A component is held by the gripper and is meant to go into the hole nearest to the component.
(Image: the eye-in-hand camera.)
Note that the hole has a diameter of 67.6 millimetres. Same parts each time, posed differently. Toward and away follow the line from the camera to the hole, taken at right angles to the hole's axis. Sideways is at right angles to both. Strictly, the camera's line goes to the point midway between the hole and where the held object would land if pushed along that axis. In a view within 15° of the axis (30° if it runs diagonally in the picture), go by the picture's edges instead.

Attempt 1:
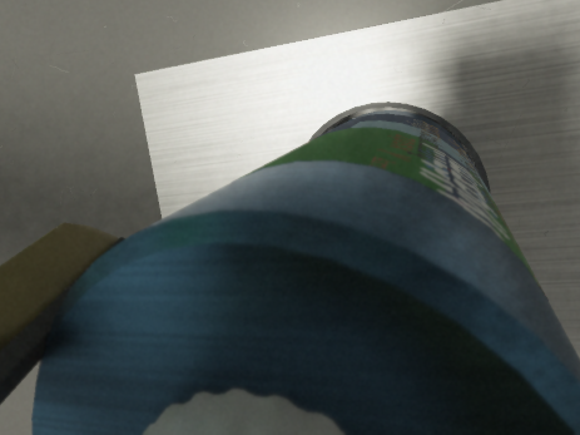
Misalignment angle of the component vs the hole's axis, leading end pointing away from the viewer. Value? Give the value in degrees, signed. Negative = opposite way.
-2
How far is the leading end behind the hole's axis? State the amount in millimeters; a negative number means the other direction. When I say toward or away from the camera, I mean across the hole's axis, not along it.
-4
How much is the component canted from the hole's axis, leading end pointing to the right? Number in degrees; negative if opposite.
3
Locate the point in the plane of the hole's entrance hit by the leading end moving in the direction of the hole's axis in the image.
[390, 190]
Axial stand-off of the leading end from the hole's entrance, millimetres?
3 mm

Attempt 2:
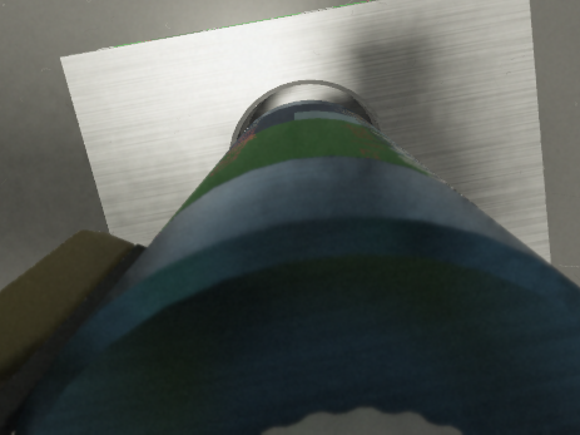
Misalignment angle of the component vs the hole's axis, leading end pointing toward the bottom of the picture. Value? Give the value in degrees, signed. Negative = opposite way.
-1
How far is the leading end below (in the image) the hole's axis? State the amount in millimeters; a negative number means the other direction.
0
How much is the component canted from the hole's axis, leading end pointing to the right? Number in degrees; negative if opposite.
-2
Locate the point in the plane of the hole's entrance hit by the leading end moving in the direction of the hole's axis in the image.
[310, 161]
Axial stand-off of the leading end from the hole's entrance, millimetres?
Can't tell exactly from nearly end-on: roughly 19 to 36 mm. A look from the side would help.

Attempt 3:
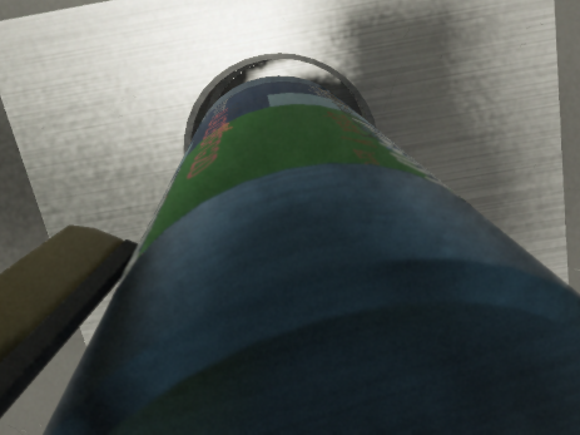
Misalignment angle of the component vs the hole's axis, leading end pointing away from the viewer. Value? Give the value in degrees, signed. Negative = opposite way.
-1
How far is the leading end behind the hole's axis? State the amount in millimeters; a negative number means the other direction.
1
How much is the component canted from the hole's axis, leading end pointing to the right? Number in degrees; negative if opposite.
-11
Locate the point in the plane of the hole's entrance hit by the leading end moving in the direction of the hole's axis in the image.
[281, 154]
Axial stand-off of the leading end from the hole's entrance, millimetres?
5 mm

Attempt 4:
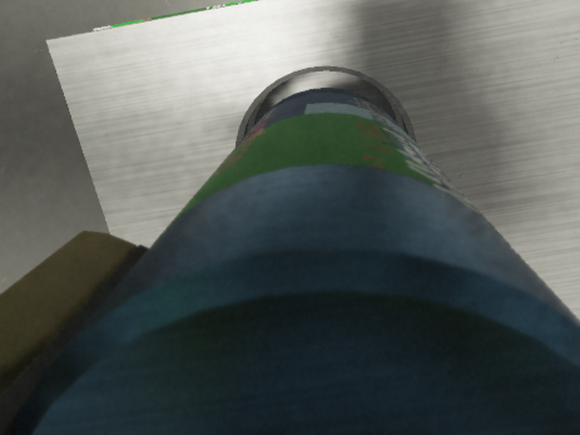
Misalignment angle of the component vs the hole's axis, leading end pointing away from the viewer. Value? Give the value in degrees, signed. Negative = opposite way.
0
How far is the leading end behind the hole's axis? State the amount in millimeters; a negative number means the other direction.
0
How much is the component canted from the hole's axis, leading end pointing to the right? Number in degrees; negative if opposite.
0
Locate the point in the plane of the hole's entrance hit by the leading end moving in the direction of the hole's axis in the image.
[325, 158]
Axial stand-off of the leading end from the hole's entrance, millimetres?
13 mm

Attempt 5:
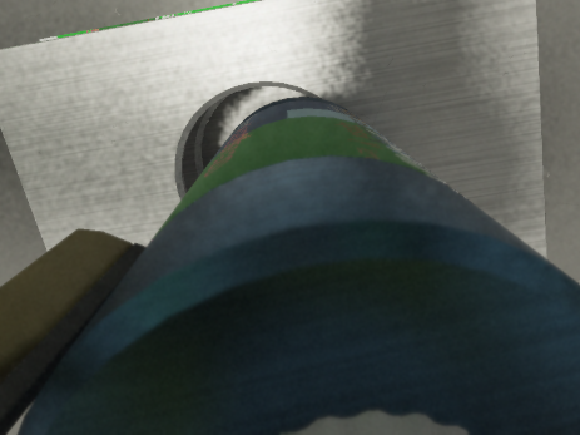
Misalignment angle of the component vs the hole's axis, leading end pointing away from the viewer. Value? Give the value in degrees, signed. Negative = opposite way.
4
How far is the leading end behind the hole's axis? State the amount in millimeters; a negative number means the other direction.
-5
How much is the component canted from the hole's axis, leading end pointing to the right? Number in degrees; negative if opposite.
-5
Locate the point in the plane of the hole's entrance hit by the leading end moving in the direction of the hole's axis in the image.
[303, 172]
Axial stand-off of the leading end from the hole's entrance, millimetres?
6 mm

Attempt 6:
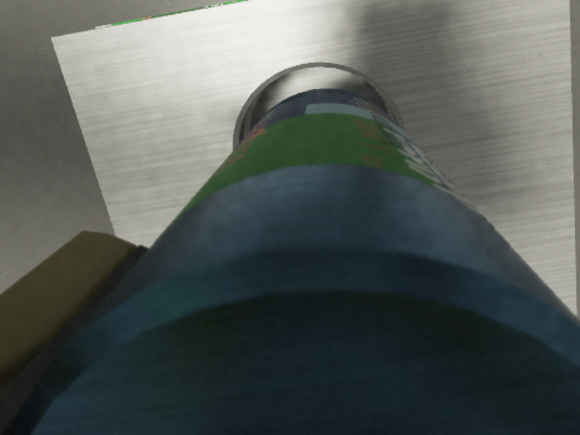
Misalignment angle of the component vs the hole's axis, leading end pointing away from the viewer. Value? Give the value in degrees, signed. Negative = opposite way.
0
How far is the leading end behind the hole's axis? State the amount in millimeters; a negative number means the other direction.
1
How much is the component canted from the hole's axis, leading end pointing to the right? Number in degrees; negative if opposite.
0
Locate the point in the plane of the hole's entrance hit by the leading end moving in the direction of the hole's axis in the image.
[326, 154]
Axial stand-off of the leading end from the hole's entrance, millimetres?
20 mm

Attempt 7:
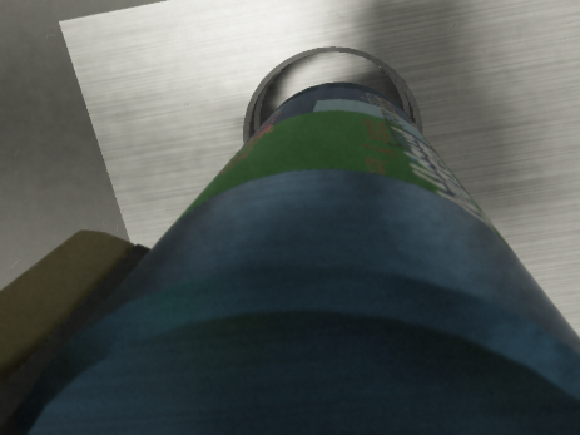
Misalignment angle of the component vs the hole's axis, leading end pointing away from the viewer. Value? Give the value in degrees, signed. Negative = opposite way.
-1
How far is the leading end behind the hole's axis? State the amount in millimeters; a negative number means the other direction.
5
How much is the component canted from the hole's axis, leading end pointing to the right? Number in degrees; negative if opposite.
2
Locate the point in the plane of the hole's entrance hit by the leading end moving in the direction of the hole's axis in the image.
[337, 150]
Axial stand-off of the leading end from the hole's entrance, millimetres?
Can't tell exactly from nearly end-on: roughly 7 to 23 mm. A look from the side would help.

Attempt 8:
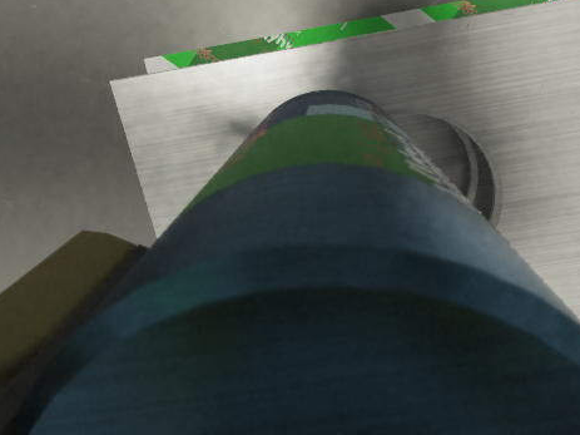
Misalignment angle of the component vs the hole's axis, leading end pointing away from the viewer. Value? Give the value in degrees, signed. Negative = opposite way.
1
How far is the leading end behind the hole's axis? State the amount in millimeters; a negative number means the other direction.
-21
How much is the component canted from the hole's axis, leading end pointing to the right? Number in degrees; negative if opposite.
0
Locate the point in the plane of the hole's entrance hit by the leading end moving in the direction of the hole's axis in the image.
[328, 170]
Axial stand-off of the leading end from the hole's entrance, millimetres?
0 mm
